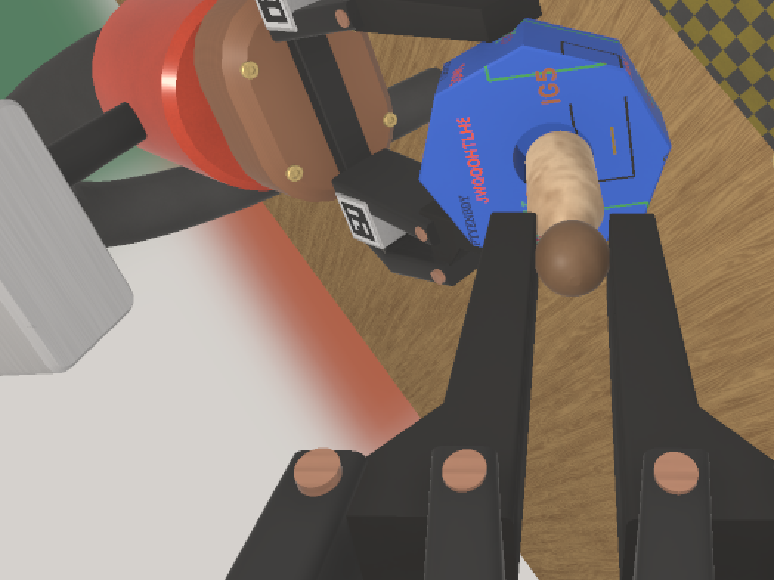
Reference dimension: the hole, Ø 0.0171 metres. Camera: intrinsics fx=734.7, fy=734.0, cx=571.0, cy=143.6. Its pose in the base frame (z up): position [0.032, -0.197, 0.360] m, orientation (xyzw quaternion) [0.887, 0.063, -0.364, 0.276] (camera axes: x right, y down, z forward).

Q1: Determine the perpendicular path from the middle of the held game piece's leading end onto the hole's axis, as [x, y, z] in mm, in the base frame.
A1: [-1.0, -4.4, 1.2]
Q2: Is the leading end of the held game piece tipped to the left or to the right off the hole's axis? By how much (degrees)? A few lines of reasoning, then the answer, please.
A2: Leading end at (559, 160)
30 mm back along its center line: (571, 248)
If it were straight, that would be at (562, 255)
The difference has a component of 8.7 px to the right
At about 6.18 px/mm, that's 8.7 / 6.18 = 1.4 mm
Its back end leans asin(1.4 / 30) = 3° that way, so its leading end points to the left
Answer: left, 3 degrees
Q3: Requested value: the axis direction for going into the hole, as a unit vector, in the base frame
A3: [-0.71, -0.04, -0.70]
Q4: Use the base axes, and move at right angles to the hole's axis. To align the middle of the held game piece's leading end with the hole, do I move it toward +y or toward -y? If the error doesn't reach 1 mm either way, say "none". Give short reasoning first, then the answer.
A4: Move to the right ≈ -1.2 mm, along [0.71, -0.08, -0.70]
Move away from the viewer ≈ 4.5 mm, along [-0.02, -1.00, 0.09]
y: -1.2 × -0.08 + 4.5 × -1.0 = -4.4 mm
Answer: -y
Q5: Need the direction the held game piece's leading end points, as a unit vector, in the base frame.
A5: [-0.74, -0.09, -0.67]
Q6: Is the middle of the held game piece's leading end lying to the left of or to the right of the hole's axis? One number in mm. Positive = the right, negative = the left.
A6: 1.2
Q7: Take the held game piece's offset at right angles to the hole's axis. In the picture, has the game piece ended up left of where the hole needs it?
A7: No
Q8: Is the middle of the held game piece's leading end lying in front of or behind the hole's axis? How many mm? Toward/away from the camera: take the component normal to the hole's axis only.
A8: in front, 4.5 mm
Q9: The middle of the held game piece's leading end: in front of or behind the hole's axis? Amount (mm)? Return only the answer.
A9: in front, 4.5 mm
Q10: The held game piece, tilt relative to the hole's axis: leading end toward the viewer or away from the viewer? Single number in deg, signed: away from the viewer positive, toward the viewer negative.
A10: 3
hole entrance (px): (553, 158)
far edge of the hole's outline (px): (554, 192)
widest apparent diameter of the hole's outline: 81 px
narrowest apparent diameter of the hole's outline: 69 px
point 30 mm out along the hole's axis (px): (555, 247)
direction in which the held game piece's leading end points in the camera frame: [-0.08, -0.45, 0.89]
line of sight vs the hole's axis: 31 degrees
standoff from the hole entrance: 8.2 mm
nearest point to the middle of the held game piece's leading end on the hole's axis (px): (553, 179)
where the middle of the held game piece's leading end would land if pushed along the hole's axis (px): (558, 139)
